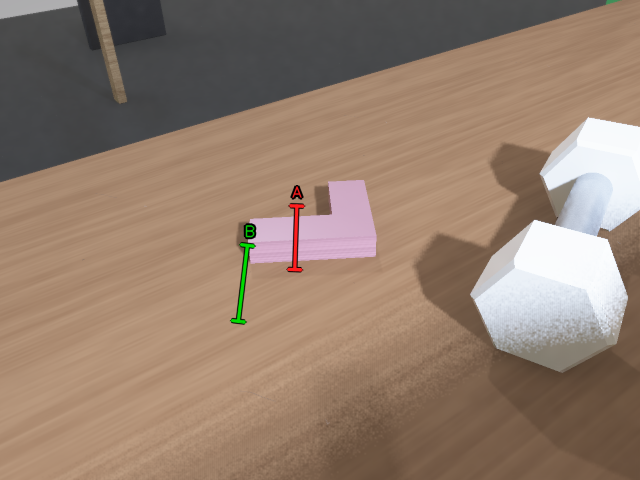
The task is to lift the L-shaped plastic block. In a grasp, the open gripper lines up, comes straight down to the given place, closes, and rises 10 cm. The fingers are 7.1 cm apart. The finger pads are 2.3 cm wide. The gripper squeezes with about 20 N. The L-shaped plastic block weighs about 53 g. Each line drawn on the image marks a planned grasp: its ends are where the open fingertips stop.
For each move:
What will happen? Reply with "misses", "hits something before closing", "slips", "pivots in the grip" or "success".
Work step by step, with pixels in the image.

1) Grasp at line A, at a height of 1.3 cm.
Open fingertips: (296, 206) and (294, 269)
Way in: clear.
The fingers overlap it by 0.4 cm from their tips.
Width at the pads: 2.7 cm
Once gripped, the pads press on it head-on.
Weight: about 53 g
Center of mass: (325, 226), 2.4 cm horizontally from the middle of where it's gripped
The pads can hold that.
Answer: success
